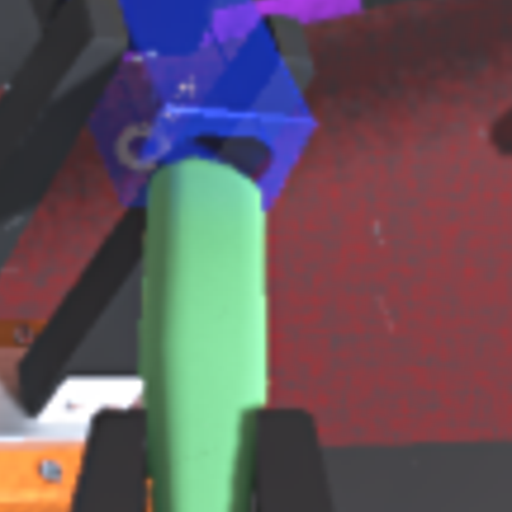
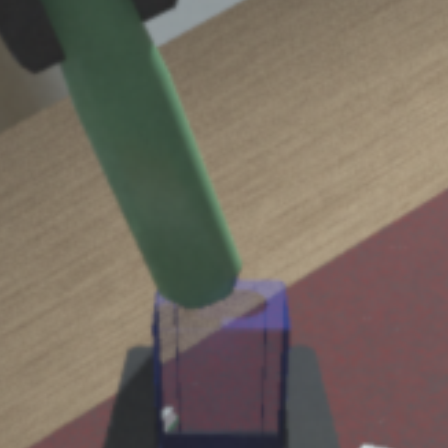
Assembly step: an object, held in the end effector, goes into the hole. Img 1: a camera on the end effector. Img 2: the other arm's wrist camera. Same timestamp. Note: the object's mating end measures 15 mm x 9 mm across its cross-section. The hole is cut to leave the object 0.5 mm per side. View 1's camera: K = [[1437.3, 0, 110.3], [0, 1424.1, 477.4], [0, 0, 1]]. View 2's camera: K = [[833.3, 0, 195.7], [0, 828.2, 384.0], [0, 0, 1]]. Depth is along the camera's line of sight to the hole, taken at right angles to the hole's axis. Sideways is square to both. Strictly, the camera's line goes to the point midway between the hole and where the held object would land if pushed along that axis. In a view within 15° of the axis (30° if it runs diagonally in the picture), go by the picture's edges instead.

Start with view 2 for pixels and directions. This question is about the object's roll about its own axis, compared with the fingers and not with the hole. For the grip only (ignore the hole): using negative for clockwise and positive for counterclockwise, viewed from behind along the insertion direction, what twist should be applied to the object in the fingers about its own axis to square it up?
18.0°
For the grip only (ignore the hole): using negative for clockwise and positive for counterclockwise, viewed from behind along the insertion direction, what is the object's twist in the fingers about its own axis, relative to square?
-18.0°
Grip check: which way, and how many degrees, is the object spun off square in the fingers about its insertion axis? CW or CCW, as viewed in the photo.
CW 18.0°
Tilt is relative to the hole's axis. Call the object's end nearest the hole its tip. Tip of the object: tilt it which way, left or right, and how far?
19.8° to the left
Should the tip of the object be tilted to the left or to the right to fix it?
The tip should be tilted to the left.
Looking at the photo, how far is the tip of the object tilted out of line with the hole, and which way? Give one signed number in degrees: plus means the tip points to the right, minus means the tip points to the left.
19.8°
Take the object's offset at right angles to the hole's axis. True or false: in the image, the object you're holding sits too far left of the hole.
True
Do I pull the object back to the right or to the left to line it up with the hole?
right
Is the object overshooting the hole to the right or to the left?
left
